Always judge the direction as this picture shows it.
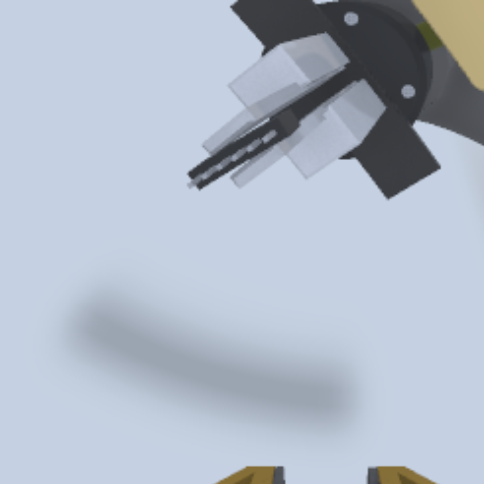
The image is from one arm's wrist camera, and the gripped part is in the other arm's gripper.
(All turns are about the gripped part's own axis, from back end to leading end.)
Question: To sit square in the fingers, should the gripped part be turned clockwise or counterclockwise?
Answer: Counterclockwise
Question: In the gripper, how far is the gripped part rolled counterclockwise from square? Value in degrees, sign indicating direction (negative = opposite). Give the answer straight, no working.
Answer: -7
